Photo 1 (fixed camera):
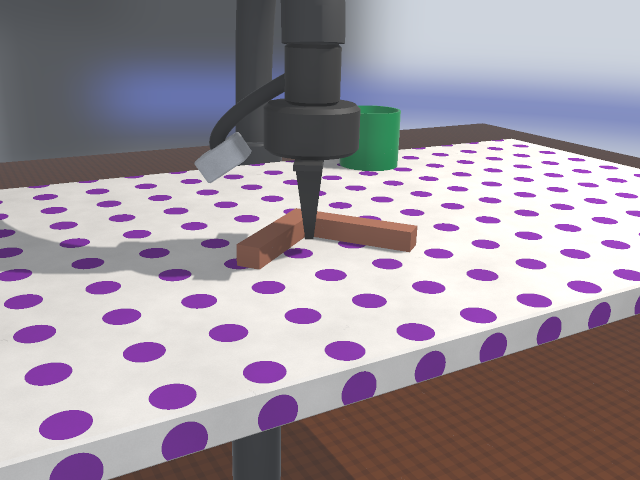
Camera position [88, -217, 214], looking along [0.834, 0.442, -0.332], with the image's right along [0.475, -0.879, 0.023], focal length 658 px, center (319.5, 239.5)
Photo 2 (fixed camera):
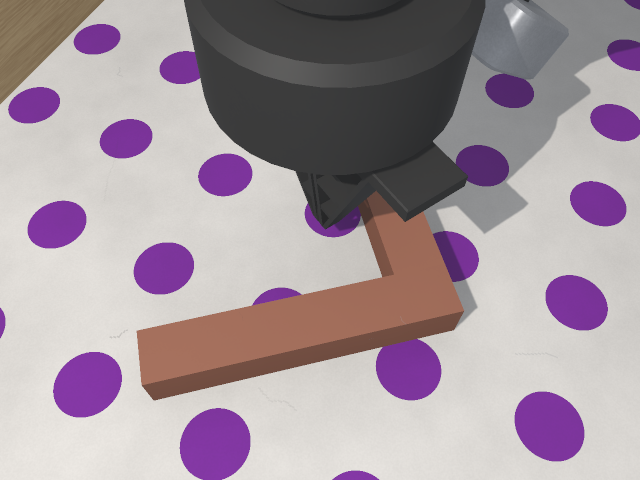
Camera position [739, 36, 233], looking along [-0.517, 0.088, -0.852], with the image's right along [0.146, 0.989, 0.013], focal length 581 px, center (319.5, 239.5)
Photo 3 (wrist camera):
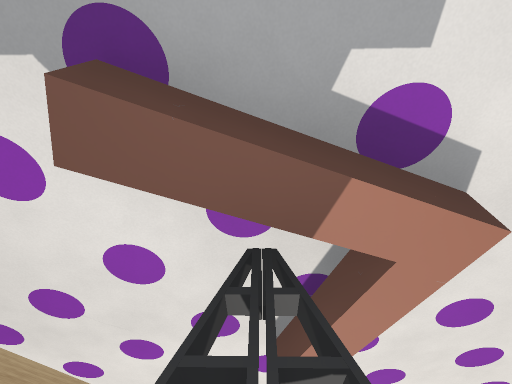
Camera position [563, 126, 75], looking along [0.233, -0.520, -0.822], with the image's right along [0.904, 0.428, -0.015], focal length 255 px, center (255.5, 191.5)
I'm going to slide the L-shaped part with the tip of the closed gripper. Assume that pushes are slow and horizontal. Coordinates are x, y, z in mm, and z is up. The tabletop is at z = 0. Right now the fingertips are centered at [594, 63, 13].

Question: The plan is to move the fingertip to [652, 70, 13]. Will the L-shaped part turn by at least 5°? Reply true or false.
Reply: false

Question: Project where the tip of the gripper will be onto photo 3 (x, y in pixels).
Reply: [402, 288]

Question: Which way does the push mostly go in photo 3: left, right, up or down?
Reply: right

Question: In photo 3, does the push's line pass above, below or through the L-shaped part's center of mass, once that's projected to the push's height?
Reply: Through it

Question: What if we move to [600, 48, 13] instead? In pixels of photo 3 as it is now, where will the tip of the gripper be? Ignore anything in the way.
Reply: [257, 282]

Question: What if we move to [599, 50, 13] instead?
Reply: [258, 280]
